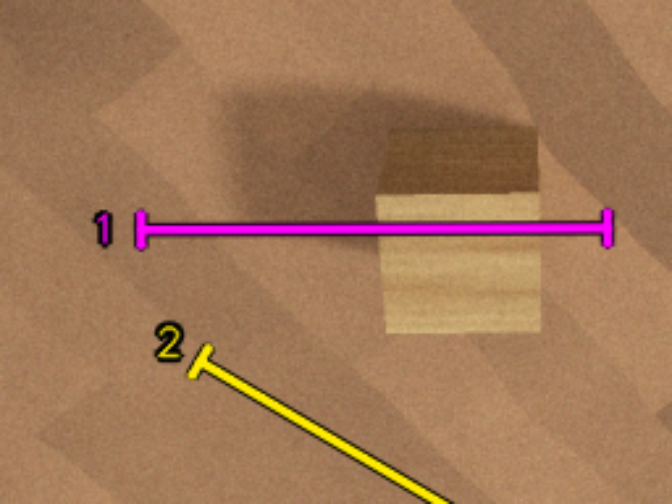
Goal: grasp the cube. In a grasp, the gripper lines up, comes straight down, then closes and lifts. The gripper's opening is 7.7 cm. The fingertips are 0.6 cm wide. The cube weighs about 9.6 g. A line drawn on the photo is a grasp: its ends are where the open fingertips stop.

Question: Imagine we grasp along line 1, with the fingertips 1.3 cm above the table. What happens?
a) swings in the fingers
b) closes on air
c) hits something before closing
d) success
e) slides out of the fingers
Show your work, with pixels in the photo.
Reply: Open fingertips: (141, 229) and (607, 228)
Way in: clear.
The fingers overlap it by 1.2 cm from their tips.
Width at the pads: 2.4 cm
Once gripped, the pads press on it head-on.
Weight: about 9.6 g
Center of mass: (463, 228), 0.0 cm horizontally from the middle of where it's gripped
The pads can hold that.
Answer: d
